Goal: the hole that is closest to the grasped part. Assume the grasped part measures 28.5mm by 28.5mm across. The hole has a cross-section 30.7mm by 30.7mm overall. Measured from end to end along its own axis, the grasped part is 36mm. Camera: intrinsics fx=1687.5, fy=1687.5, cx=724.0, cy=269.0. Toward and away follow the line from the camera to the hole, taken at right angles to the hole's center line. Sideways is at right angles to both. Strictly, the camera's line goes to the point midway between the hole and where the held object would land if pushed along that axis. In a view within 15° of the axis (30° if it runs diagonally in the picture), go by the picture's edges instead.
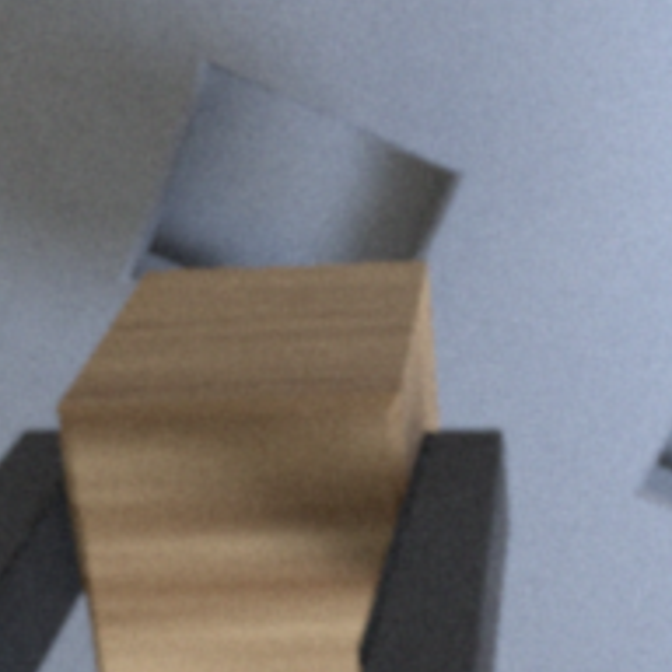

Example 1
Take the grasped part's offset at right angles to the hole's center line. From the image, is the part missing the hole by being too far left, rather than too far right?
No

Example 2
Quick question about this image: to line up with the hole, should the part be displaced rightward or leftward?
It should be displaced leftward.

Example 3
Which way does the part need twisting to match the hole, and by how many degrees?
Clockwise, 26°

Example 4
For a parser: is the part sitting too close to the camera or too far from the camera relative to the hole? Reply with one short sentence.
It is too far from the camera.

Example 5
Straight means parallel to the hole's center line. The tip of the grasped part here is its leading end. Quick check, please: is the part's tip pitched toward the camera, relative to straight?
No

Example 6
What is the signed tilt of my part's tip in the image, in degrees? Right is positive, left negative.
-2°
